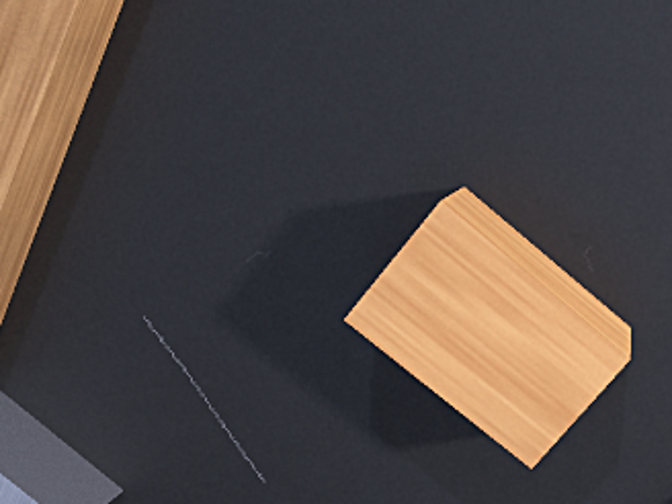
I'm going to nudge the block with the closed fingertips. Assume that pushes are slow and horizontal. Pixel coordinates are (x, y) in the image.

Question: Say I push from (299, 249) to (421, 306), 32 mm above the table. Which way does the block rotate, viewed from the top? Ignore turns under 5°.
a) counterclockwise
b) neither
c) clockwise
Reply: b

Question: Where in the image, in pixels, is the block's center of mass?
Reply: (497, 324)

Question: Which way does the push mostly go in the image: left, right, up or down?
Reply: right
